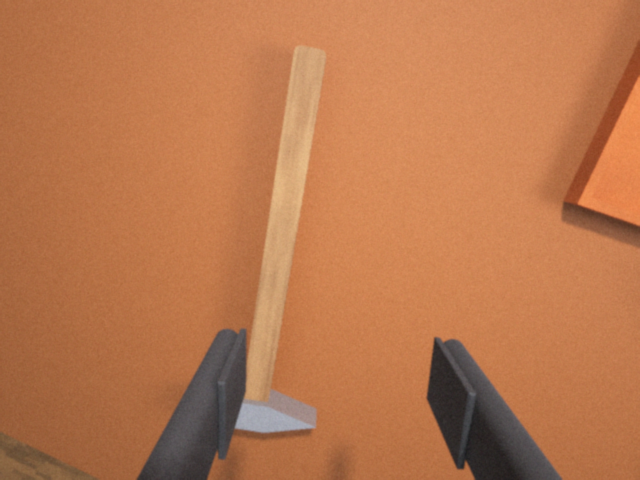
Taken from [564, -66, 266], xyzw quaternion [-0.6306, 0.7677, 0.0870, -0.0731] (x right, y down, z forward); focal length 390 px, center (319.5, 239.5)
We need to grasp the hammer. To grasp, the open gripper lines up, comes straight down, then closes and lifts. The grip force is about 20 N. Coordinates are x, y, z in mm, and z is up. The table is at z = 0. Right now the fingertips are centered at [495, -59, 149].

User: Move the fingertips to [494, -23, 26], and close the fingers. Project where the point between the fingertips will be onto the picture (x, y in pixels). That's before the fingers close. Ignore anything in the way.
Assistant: [275, 273]

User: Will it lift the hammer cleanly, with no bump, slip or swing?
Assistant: No.

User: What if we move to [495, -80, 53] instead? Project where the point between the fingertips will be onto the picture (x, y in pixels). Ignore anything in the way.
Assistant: [366, 267]

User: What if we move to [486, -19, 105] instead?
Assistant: [251, 345]

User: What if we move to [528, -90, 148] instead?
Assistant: [416, 250]

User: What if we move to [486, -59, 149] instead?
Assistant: [343, 388]

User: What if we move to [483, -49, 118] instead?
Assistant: [318, 352]

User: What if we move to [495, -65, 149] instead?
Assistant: [357, 360]

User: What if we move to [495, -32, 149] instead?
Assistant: [261, 377]

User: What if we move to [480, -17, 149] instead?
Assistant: [227, 424]
